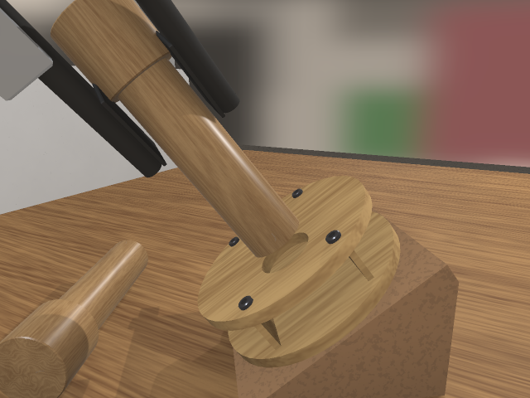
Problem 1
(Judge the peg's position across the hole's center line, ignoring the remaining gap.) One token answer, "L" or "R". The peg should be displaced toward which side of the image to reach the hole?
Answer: L

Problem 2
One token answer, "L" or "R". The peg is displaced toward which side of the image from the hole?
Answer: R

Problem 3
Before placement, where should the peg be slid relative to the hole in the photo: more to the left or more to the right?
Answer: It should be slid more to the left.

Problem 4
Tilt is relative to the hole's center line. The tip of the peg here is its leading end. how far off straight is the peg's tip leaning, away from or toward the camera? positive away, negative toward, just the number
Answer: -2°

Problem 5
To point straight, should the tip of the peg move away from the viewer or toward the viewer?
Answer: away

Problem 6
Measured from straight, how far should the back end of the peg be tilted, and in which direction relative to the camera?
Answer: 2°, toward the camera
